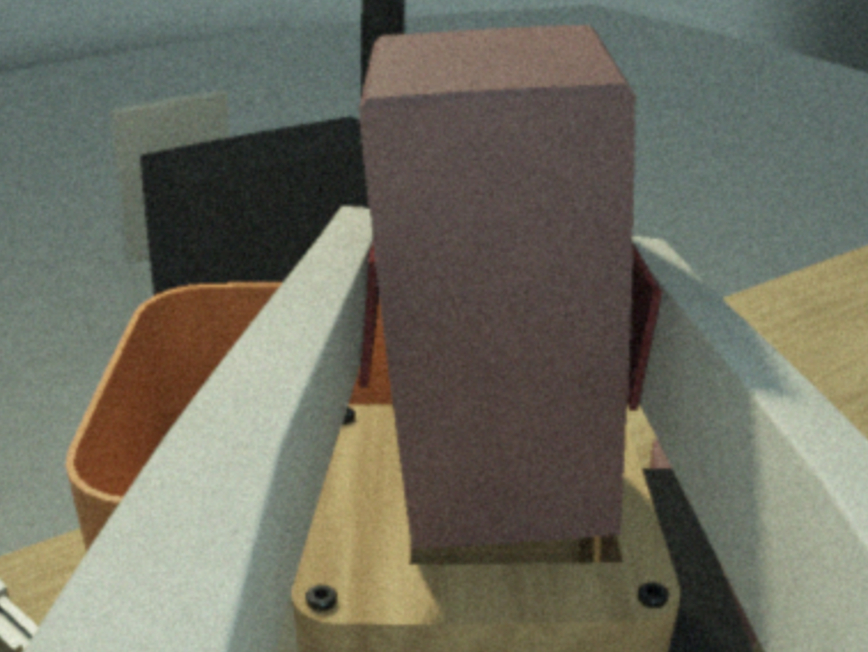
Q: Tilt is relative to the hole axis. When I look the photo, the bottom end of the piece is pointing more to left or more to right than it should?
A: right

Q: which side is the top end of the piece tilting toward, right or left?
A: left

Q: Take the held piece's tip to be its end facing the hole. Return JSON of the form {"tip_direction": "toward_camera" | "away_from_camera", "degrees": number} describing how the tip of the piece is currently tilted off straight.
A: {"tip_direction": "away_from_camera", "degrees": 5}
